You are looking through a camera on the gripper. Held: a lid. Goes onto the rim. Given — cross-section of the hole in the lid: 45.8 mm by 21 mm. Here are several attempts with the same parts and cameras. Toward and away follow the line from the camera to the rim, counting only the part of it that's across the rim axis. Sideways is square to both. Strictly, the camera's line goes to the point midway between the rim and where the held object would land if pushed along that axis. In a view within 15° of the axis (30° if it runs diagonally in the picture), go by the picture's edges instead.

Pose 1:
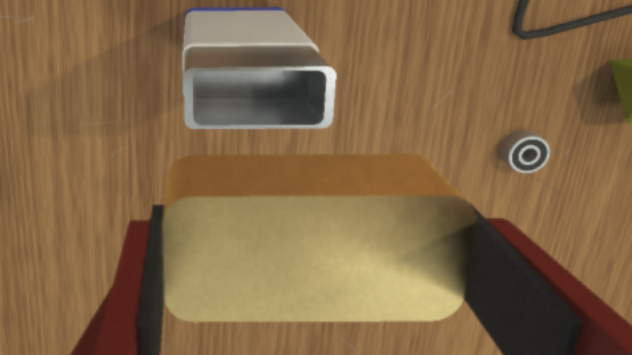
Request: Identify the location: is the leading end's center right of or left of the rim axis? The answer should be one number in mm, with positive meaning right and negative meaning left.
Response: 0.0

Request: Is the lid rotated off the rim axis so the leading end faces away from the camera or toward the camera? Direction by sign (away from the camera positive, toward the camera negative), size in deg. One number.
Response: 0

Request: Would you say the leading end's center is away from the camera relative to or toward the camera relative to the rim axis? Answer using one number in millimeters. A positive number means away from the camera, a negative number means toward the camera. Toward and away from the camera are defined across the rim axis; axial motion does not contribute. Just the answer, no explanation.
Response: 0.0

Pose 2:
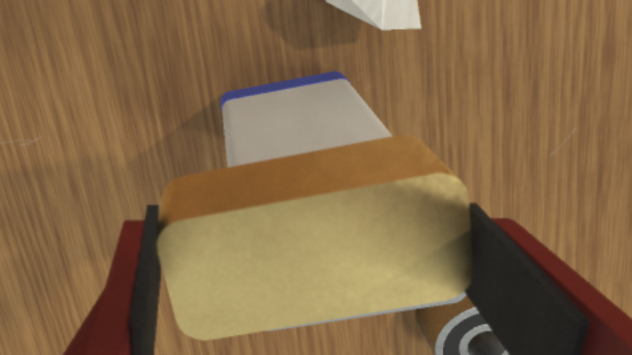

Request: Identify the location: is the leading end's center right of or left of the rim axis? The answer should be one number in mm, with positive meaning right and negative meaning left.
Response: -5.7

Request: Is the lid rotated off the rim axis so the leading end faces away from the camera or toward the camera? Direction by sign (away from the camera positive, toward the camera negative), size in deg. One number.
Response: 1

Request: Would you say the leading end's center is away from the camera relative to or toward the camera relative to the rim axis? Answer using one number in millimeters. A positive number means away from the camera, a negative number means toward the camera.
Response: -23.2

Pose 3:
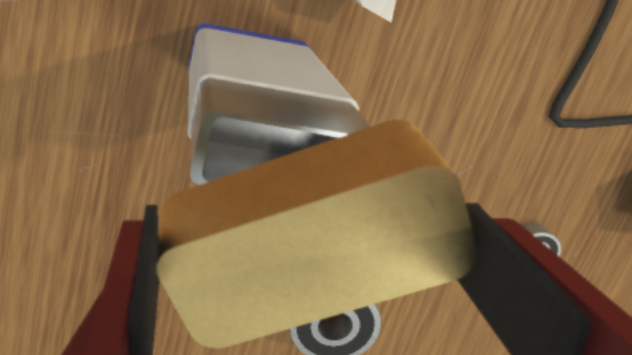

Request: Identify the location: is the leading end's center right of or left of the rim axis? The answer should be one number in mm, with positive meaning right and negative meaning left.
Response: -1.2

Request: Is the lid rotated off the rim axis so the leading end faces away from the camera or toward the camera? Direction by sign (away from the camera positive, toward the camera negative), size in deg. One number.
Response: -6

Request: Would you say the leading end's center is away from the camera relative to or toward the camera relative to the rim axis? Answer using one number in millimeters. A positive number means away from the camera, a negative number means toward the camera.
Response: -5.4

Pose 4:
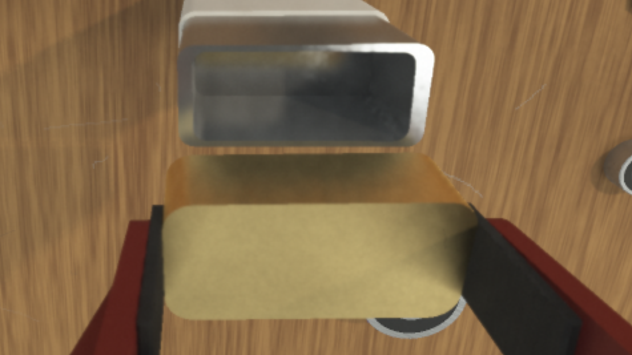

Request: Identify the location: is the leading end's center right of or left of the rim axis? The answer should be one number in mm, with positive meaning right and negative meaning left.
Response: -7.6

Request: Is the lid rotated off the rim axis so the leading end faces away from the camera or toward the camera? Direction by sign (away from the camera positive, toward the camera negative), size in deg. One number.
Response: -5

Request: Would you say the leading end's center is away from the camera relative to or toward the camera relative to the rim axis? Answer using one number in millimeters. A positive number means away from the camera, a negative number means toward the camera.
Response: 18.7

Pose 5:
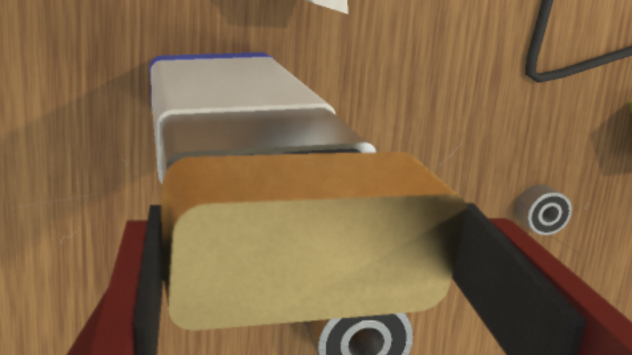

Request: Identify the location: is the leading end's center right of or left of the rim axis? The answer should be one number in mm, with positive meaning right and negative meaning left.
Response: 1.3

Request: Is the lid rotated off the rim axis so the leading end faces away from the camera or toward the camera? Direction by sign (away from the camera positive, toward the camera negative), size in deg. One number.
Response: -7

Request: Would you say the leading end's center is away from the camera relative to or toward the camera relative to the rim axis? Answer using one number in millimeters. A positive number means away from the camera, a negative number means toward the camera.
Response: -2.4

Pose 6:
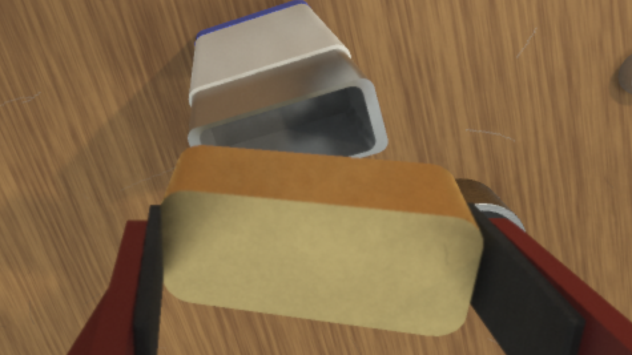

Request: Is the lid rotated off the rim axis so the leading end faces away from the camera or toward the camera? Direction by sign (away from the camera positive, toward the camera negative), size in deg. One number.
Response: -2

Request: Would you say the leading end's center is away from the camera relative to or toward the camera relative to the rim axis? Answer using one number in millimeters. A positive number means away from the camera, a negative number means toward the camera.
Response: 0.2

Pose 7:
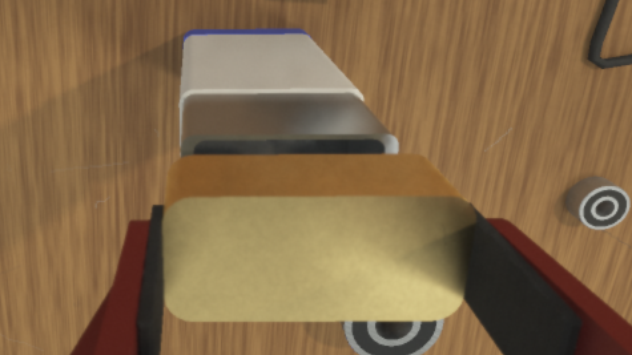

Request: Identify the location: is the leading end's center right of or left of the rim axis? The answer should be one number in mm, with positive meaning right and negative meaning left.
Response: -0.2

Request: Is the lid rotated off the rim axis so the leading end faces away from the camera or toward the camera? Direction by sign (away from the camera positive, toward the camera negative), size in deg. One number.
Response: 0

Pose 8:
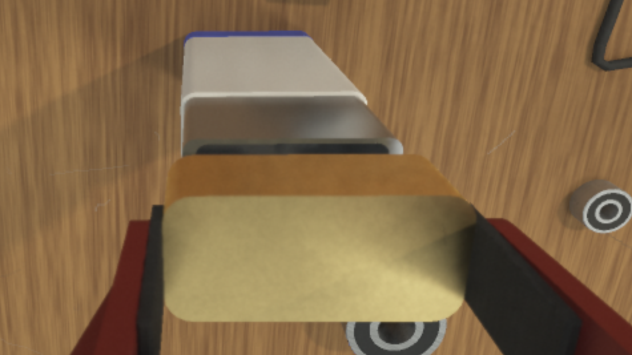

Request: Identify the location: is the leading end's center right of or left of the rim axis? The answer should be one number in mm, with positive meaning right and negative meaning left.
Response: -0.4

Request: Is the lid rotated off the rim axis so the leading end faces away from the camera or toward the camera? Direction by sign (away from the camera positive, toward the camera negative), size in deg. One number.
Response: 0

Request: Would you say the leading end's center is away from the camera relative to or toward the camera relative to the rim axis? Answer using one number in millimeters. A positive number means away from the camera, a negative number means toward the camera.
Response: -0.3
